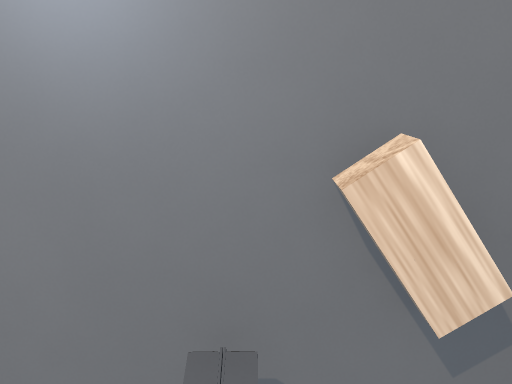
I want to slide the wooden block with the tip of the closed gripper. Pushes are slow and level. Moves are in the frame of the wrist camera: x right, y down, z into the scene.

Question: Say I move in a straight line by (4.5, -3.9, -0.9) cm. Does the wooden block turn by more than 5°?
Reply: Yes

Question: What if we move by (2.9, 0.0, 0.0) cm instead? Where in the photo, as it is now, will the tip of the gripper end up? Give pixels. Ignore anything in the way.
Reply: (331, 360)
